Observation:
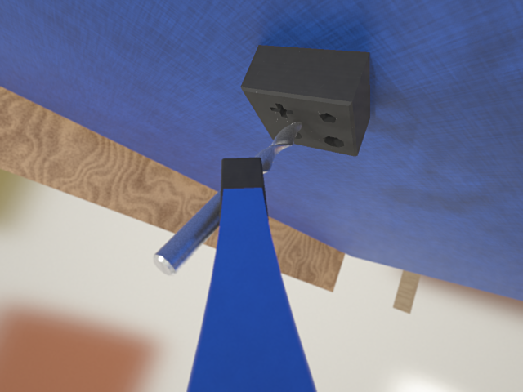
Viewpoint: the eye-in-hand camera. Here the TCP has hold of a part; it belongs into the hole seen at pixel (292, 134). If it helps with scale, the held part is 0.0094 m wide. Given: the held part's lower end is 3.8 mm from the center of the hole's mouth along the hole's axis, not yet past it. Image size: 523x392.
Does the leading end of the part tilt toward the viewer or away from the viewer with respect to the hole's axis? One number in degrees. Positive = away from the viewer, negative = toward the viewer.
30
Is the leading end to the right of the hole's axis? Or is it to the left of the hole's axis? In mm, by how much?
0.6 mm right
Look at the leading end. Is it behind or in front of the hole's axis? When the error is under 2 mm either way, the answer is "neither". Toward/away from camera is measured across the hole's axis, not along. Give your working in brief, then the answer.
Leading end at (296, 128), hole at (292, 134)
Gap along the axis ≈ 3.8 mm
Pushed straight in, it lands at (298, 121)
Its miss has a component of 13.6 px toward the viewer
Scale that way ≈ 0.78 px/mm
Offset = 13.6 / 0.78 = 17.4 mm
Answer: in front
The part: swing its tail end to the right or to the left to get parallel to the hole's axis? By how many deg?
14° right
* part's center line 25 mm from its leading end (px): (273, 152)
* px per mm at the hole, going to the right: 1.7
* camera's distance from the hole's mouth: 18.2 cm
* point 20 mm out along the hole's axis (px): (280, 165)
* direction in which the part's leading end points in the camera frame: [0.51, -0.59, 0.63]
